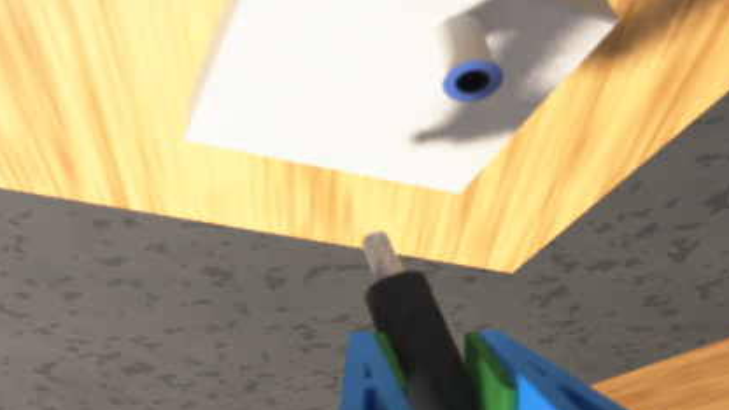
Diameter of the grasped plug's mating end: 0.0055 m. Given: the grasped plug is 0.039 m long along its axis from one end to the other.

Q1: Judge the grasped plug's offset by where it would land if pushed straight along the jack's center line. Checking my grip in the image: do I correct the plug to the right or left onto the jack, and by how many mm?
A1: Right, 22 mm
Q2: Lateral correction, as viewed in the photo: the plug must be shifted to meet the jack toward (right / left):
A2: Right
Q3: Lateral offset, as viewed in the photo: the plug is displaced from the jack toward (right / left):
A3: Left
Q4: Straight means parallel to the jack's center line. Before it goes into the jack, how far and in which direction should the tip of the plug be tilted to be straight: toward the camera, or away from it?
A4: 4.7° away from the camera
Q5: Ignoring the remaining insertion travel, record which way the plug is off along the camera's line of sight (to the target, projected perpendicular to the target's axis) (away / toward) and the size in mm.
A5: Away, 32 mm
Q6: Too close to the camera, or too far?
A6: Too far.
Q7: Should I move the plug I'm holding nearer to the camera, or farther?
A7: I should move it nearer.
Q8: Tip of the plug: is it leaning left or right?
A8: Left.
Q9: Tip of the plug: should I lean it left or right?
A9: Right.
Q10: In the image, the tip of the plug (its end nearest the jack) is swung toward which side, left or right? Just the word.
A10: left
